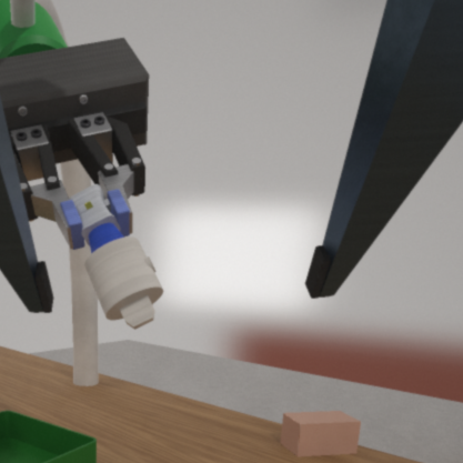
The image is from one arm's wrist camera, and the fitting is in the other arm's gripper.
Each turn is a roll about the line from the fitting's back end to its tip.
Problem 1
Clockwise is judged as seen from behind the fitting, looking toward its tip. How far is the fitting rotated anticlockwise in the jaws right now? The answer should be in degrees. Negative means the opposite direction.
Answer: -17.6
